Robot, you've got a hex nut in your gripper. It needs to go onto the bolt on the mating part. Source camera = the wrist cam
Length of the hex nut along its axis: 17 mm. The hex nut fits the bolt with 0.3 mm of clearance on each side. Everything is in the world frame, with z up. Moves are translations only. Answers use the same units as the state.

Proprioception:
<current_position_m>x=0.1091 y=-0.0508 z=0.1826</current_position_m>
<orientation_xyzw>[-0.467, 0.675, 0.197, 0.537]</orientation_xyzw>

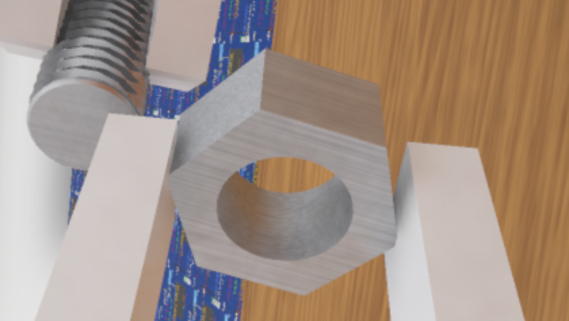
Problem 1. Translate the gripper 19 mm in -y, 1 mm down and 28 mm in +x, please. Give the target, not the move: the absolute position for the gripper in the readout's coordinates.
x=0.1371 y=-0.0698 z=0.1816
